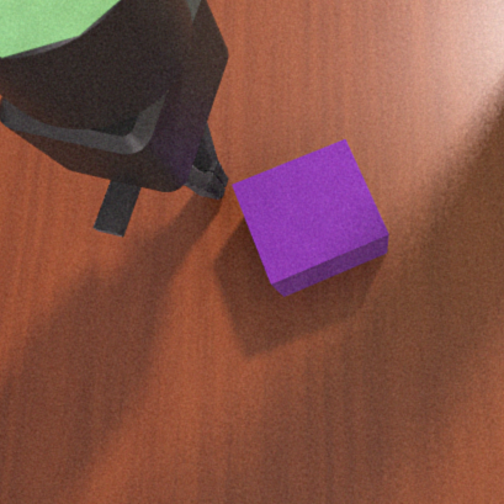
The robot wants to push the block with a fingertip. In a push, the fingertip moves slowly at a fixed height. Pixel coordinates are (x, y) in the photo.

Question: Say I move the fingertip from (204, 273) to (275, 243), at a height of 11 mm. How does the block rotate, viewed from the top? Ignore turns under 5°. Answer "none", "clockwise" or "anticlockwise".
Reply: none
